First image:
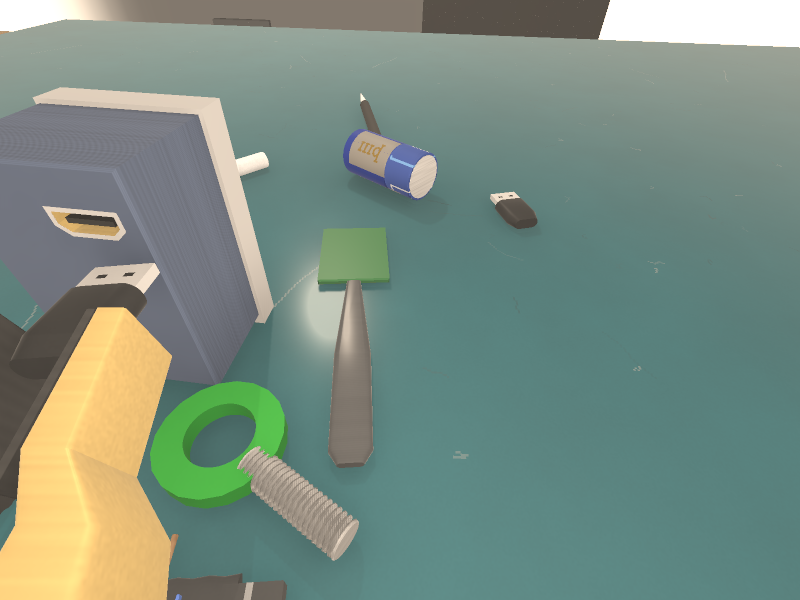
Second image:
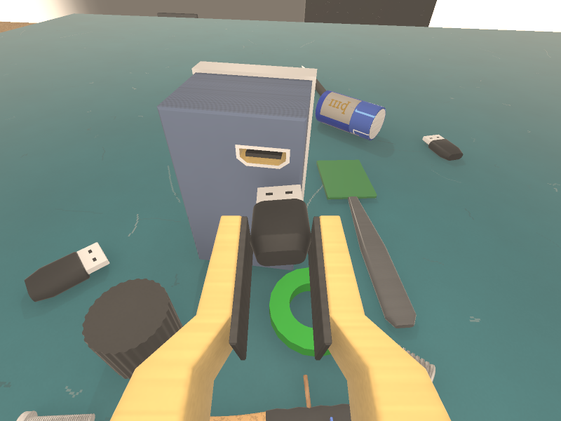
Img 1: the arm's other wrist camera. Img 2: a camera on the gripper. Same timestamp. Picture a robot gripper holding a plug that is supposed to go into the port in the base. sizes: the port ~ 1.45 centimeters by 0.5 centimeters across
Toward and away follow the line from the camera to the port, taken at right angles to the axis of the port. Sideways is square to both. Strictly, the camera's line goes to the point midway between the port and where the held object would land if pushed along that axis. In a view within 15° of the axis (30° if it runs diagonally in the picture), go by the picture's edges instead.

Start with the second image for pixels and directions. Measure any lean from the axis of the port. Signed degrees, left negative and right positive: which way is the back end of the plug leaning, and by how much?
+7°

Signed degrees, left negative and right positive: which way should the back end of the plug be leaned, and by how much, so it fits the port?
-7°

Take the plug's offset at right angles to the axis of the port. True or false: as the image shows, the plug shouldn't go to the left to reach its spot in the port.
False

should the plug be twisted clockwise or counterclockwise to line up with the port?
clockwise

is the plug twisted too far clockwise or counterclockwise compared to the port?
counterclockwise

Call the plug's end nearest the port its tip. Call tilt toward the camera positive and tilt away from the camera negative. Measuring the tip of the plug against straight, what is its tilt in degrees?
-5°

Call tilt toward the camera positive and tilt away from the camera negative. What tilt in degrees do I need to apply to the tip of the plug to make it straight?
+5°

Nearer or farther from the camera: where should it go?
nearer

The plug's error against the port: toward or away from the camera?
Away

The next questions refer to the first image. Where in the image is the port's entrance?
x=87, y=224

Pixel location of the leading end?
x=130, y=272

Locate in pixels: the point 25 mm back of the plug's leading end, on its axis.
x=61, y=351

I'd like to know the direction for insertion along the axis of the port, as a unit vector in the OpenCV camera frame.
[0.13, -0.67, 0.73]

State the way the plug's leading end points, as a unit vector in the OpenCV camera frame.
[-0.02, -0.63, 0.77]

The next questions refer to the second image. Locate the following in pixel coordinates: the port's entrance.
x=262, y=157

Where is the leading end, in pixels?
x=279, y=191

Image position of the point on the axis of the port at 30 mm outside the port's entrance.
x=239, y=226

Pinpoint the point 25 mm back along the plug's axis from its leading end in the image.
x=280, y=246

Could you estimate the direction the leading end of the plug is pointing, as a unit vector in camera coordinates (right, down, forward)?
[-0.02, -0.63, 0.77]

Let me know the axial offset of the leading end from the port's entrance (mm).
1.7 mm

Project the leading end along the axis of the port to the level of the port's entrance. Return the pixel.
x=280, y=188

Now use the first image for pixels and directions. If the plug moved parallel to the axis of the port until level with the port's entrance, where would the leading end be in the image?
x=134, y=268

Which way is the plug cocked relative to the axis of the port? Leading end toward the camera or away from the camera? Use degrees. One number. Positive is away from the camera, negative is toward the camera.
+9

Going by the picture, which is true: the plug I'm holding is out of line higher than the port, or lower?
lower

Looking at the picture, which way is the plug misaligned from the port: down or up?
Down
